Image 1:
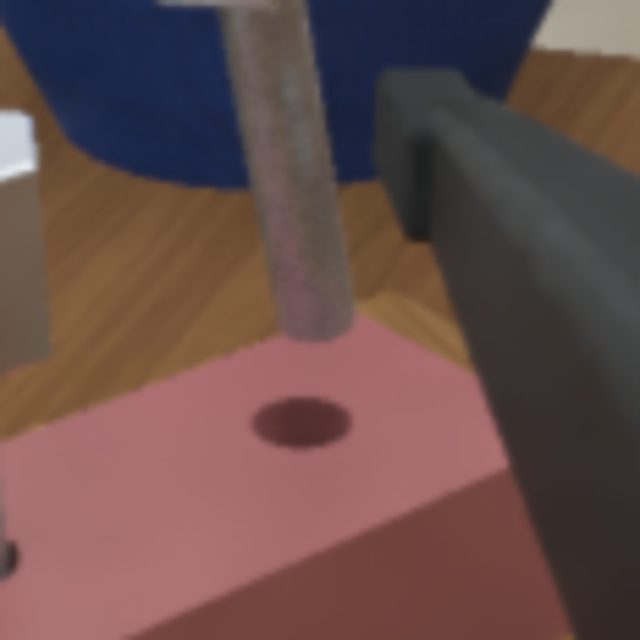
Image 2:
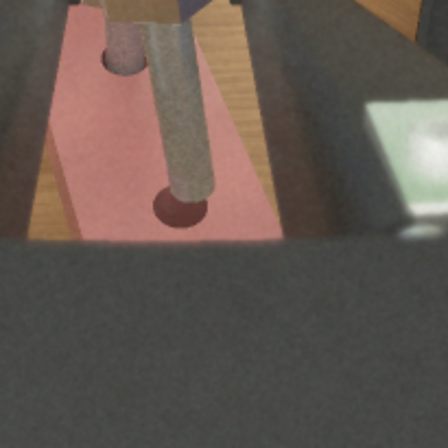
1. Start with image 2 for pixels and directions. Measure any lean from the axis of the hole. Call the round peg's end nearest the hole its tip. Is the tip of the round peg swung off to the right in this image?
Yes.
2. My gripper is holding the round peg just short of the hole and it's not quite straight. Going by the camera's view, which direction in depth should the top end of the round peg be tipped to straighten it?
Toward the camera
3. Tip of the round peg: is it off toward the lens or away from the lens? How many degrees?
Toward the lens, 10°
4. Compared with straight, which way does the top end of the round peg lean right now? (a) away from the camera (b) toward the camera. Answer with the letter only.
a
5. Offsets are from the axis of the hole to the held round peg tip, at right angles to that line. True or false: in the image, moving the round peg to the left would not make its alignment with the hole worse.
True
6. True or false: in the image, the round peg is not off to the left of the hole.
True
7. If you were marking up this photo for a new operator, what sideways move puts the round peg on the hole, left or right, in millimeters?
Left, 2.3 mm
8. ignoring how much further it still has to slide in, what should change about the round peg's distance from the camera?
make it farther
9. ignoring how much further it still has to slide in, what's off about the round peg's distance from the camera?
it's too close
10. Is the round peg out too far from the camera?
No
